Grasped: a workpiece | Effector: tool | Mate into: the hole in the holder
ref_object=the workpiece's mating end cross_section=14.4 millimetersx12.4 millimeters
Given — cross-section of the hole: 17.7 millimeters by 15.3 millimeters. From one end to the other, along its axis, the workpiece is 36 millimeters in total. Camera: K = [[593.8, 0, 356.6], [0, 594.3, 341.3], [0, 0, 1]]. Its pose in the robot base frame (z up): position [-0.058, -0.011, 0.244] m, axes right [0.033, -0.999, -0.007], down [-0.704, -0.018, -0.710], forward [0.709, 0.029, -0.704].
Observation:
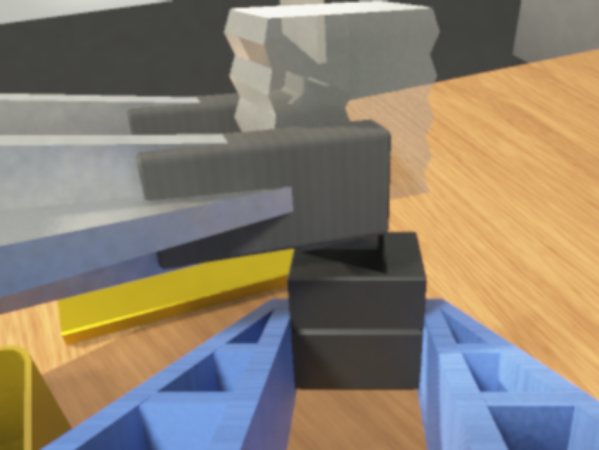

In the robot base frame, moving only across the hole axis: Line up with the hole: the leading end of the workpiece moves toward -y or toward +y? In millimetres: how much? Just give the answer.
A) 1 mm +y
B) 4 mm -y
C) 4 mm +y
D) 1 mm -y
B

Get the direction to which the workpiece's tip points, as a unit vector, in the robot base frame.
[-0.20, -0.01, -0.98]

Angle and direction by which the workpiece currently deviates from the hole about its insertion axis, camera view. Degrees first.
28° counterclockwise

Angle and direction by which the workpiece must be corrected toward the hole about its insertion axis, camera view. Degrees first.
28° clockwise

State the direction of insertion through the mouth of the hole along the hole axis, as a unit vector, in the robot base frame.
[-0.21, 0.00, -0.98]

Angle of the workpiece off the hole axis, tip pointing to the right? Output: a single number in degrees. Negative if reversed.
1

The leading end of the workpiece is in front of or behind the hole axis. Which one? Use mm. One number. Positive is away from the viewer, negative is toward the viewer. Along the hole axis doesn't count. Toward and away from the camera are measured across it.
0

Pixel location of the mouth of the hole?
[357, 252]

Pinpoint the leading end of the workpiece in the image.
[337, 239]

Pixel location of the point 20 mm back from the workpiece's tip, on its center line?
[333, 122]

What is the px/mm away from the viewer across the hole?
2.3

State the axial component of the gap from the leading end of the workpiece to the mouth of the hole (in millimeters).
2

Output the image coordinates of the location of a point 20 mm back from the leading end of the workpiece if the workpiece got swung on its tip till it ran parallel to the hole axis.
[335, 121]

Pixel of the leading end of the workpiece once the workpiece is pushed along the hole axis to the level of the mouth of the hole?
[337, 252]

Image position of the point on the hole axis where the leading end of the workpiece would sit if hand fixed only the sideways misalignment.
[357, 239]

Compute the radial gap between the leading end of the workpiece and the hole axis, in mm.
4
